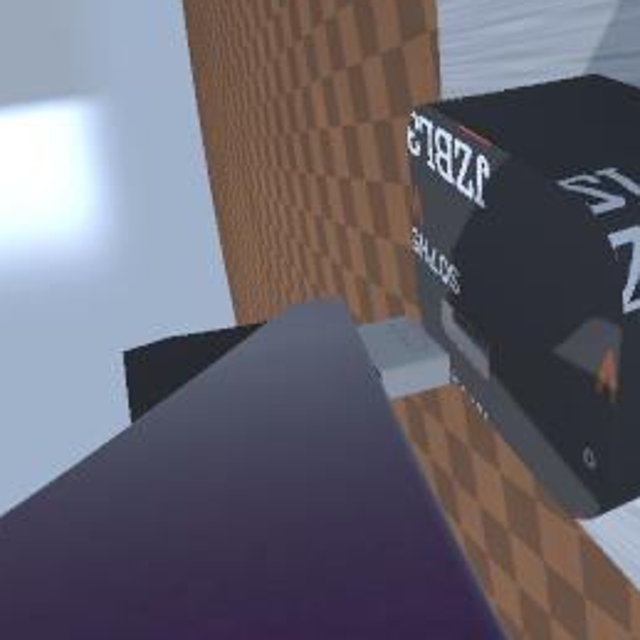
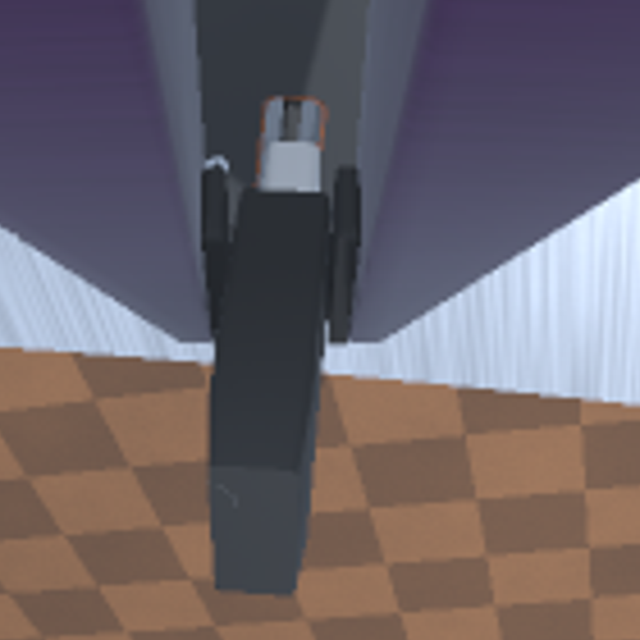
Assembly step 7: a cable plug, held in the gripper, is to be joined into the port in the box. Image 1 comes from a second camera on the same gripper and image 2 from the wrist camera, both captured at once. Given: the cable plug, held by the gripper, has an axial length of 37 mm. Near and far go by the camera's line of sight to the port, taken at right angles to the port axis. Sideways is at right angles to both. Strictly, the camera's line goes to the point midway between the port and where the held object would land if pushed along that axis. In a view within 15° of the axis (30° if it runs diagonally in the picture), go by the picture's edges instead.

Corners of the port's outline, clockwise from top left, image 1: (441, 296), (488, 347), (488, 380), (442, 328)
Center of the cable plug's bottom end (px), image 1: (428, 348)
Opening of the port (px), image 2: (289, 154)
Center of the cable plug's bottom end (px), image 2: (293, 195)
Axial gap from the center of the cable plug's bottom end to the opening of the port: 4.6 mm
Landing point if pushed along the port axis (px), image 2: (295, 161)
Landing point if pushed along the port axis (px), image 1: (461, 338)
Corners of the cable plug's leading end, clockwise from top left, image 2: (268, 138), (320, 141), (317, 248), (268, 244)
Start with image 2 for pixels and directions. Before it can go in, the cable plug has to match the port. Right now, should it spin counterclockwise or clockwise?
clockwise
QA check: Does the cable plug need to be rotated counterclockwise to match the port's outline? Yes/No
No
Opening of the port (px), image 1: (464, 337)
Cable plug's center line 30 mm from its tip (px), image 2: (262, 457)
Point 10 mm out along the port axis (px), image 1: (390, 357)
